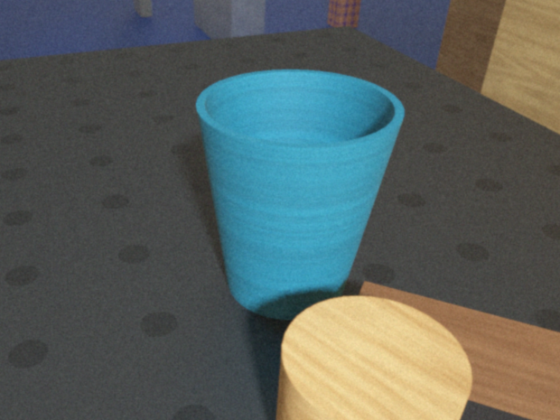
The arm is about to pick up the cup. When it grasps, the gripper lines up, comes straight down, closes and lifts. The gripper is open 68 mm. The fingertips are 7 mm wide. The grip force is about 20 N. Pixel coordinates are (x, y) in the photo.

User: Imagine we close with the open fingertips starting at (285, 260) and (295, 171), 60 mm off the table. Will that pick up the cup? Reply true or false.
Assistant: true
